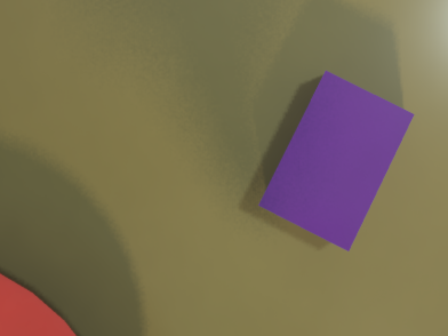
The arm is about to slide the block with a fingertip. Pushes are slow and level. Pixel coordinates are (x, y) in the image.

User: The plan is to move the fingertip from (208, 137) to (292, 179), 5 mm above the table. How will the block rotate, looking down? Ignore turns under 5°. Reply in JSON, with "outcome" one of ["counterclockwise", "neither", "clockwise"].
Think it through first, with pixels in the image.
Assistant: In the image, it goes mostly right.
The center of mass is at (336, 155).
The push's line passes below the center of mass.
Pushing right, below the center of mass, turns it counterclockwise.
Answer: {"outcome": "counterclockwise"}
